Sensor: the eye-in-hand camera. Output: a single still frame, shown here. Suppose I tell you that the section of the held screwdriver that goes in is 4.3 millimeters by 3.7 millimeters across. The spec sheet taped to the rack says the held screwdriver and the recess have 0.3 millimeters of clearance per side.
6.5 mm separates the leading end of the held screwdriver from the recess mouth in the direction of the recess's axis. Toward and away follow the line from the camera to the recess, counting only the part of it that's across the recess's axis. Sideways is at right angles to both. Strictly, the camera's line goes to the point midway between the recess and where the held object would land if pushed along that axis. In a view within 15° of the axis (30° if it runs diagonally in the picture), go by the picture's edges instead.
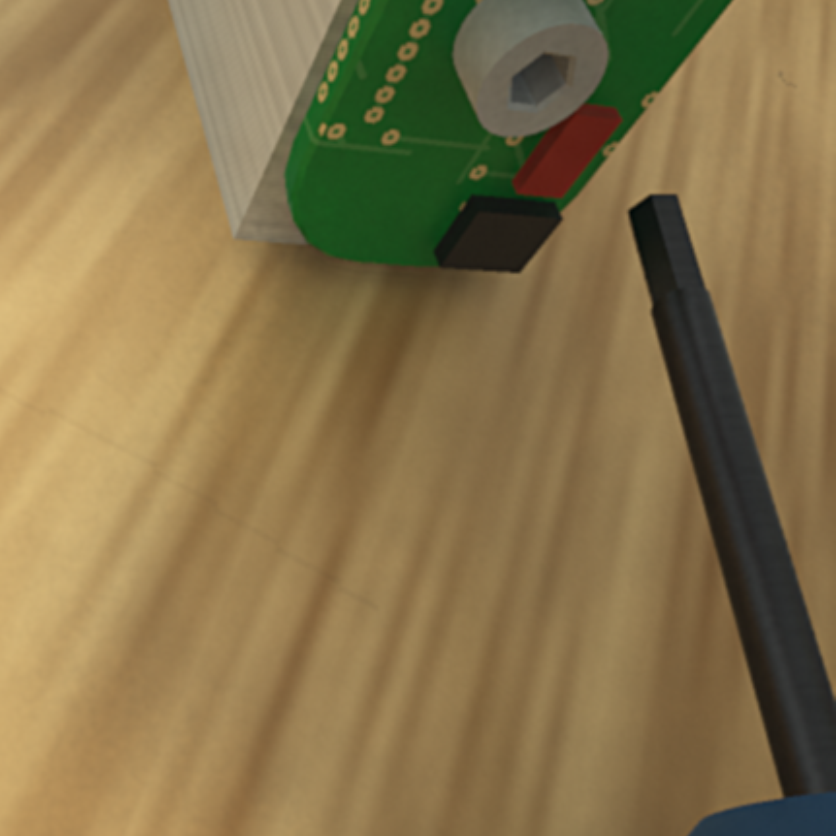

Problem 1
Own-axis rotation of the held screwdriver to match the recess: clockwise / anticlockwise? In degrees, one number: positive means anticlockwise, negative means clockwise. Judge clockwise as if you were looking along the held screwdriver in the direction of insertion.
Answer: -14

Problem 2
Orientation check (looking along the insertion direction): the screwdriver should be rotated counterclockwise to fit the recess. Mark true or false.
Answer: False

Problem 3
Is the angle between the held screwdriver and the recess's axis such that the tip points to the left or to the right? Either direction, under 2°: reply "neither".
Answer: right

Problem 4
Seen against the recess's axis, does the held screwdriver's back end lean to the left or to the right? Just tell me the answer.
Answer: left

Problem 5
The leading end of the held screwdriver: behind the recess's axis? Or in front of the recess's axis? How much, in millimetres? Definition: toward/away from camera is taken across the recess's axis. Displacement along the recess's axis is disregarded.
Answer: behind, 12.9 mm

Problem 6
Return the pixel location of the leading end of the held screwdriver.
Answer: (652, 208)

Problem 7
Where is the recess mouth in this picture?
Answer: (541, 83)

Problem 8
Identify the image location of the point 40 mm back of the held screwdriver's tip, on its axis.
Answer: (785, 665)

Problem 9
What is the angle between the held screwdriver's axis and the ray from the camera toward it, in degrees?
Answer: 51°

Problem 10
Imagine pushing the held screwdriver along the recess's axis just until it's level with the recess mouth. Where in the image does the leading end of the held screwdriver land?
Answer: (623, 153)
